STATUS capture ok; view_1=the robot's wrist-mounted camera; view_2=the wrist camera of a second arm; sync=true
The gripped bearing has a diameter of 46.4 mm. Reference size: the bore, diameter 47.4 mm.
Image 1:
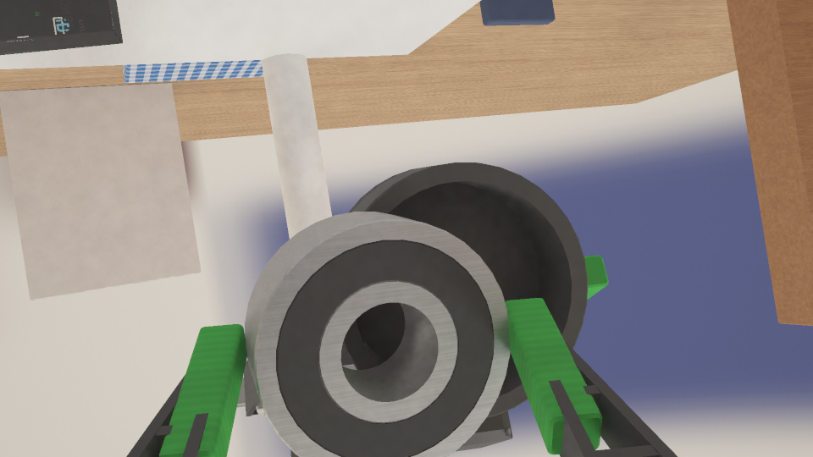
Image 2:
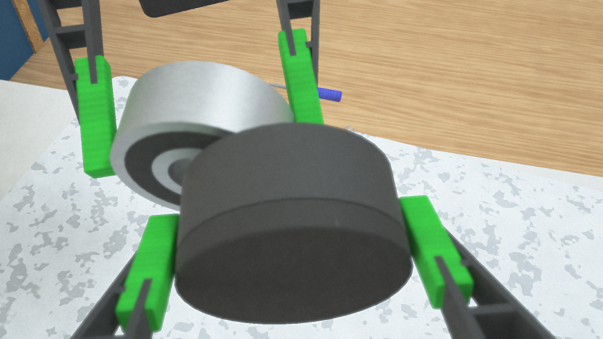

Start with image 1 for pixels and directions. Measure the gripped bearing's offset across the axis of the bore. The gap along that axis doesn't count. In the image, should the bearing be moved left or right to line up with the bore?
Right
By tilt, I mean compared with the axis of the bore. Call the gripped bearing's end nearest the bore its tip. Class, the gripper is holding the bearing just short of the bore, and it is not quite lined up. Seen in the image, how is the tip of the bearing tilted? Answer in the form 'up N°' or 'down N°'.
up 2.1°
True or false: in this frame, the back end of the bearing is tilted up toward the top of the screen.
False
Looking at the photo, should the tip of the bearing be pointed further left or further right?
It should be pointed further right.
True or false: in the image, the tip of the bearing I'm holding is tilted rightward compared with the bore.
False
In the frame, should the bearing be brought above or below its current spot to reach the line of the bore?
Above
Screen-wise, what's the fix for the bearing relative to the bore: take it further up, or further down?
Take it further up on the screen.
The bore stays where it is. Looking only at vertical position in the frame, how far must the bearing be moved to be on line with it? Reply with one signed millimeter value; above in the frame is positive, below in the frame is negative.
+5.5 mm
